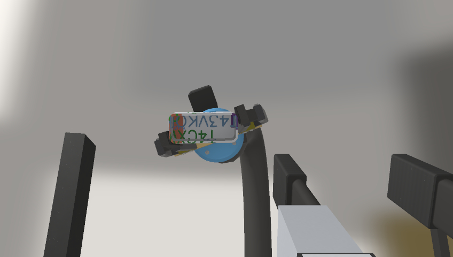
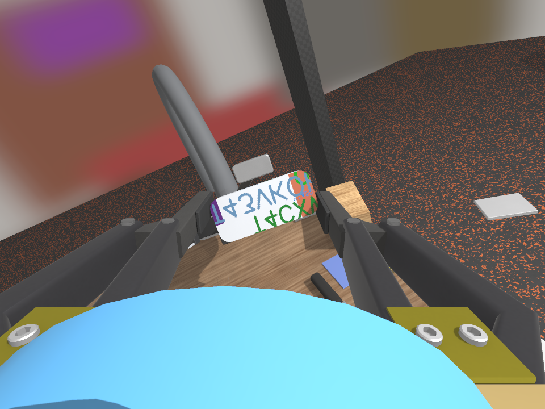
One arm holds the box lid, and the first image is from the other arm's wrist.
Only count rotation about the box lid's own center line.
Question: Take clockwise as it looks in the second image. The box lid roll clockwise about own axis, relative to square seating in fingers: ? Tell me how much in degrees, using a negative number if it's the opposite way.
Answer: -19
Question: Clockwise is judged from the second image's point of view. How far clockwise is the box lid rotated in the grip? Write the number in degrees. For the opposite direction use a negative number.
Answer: -19
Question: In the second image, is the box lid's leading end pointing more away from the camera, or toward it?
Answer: away
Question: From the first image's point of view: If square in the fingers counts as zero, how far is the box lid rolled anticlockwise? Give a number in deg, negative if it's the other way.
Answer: -19
